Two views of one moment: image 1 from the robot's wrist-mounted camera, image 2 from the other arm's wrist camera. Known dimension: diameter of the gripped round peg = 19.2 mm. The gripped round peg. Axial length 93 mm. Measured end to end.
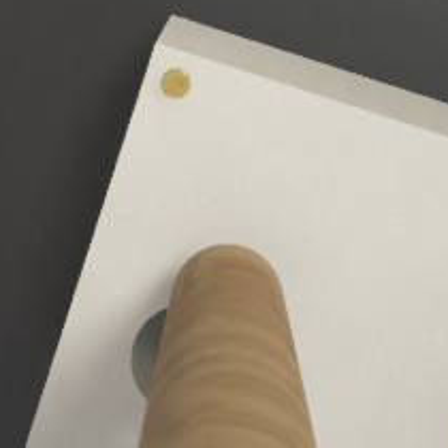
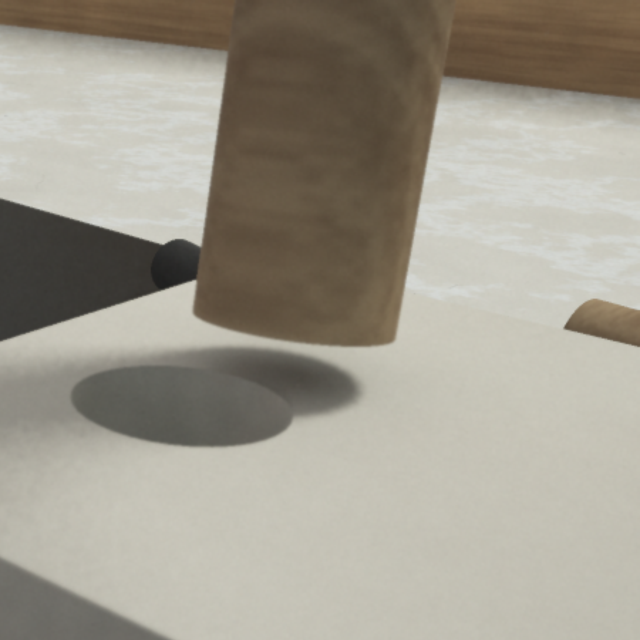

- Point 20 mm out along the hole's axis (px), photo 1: [182, 424]
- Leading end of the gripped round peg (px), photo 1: [227, 302]
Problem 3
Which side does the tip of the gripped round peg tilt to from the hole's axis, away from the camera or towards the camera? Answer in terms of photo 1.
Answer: Away
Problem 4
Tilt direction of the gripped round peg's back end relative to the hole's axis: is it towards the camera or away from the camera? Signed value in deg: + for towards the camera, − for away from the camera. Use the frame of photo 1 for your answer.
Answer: +7
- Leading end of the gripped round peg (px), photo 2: [292, 323]
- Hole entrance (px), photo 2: [180, 403]
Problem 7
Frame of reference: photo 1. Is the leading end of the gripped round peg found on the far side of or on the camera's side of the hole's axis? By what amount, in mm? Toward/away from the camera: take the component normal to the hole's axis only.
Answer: 13.0 mm to the camera's side
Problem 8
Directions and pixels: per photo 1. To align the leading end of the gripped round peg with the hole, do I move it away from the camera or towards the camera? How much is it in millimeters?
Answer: 13.0 mm away
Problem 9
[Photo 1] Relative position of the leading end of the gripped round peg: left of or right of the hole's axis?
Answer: Right
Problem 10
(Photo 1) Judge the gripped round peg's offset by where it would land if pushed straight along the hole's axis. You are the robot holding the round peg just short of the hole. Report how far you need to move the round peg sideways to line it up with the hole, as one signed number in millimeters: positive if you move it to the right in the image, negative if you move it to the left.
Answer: -6.2 mm
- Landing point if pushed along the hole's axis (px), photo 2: [285, 375]
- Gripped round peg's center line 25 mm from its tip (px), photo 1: [227, 353]
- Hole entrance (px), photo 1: [188, 360]
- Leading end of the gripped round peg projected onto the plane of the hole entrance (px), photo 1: [227, 289]
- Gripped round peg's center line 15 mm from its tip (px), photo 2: [316, 167]
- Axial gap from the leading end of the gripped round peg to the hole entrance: 5.3 mm
